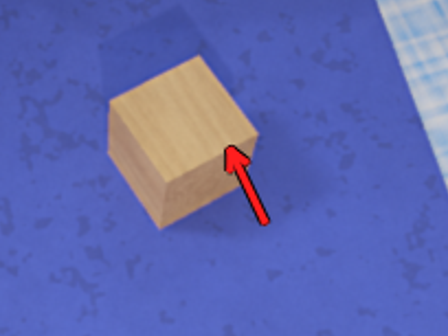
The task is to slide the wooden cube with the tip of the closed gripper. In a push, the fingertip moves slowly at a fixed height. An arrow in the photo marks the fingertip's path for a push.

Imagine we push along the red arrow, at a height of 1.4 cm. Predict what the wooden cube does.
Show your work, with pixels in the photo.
The push goes from [264, 221] to [230, 150].
In the photo, it goes mostly up.
The center of mass is at [179, 144].
The push's line passes right of the center of mass.
Pushing up, right of the center of mass, turns it counterclockwise.
Answer: It slides, and turns counterclockwise by about 20° (seen from above).
